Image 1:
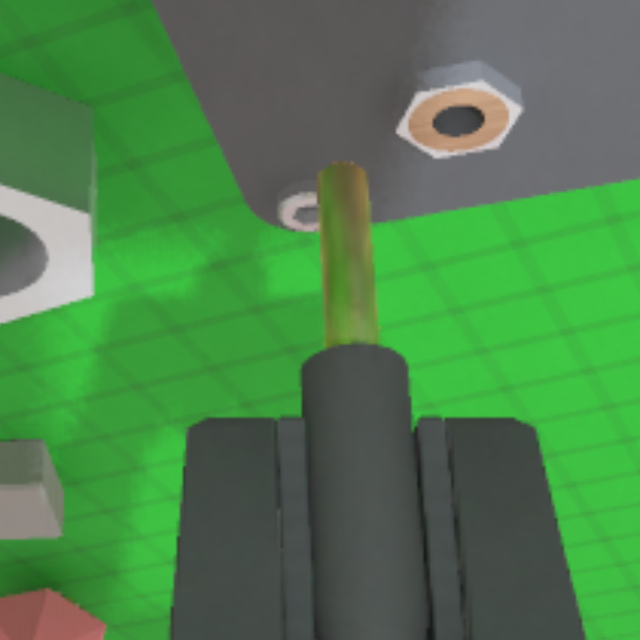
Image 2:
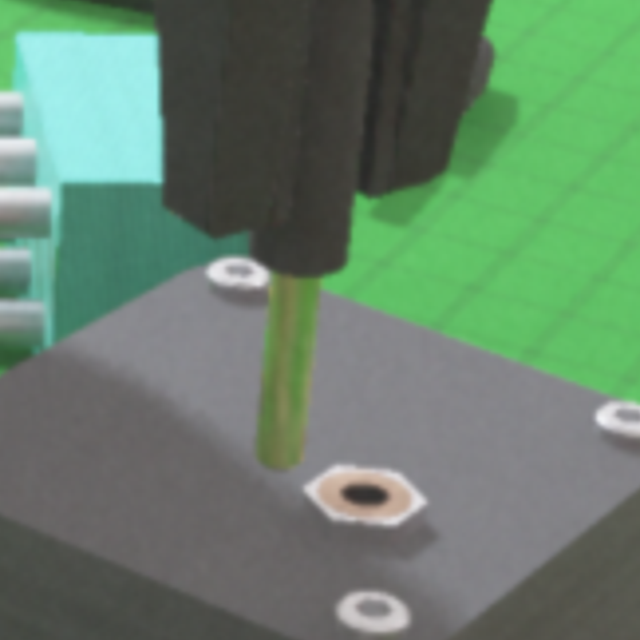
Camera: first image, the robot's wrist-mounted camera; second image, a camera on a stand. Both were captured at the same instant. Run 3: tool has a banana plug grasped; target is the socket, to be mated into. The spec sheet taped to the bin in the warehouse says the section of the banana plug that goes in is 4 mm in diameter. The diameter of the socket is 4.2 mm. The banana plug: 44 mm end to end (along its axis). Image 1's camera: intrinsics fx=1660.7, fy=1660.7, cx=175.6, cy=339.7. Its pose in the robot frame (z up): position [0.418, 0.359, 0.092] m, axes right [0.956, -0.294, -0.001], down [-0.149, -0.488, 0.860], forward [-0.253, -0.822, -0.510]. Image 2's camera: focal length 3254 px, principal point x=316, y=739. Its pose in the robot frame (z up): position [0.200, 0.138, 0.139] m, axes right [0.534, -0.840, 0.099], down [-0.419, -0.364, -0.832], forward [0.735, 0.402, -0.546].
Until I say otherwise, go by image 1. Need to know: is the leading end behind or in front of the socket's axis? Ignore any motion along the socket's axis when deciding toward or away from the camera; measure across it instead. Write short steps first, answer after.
Image 1: leading end at x=341, y=172, socket at x=458, y=120
Image 2: leading end at x=278, y=463, socket at x=365, y=495
Let g be the gap along the axis, d the offset away from image 1's camera, and s the offset to the right in image 1
s ≈ -9.5 mm
In image 1 it looks 2.8 mm out along the axis: 0.79 g + 0.61 d + 0.03 s = 2.8
In image 2 it looks 1.7 mm out along the axis: 0.88 g - 0.28 d + 0.39 s = 1.7
Solving: g = 5.5 mm, d = -2.1 mm
=> In front
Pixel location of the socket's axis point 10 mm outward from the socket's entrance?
x=469, y=223
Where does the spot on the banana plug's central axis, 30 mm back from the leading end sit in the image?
x=363, y=521
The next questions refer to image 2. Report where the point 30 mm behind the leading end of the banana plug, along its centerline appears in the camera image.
x=312, y=109
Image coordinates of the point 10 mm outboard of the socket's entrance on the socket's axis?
x=378, y=386
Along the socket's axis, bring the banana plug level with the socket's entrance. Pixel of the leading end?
x=272, y=522
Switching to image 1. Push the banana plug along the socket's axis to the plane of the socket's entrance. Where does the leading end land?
x=338, y=117
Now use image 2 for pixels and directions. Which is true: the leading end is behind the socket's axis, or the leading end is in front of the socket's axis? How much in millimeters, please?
In front, 6.4 mm
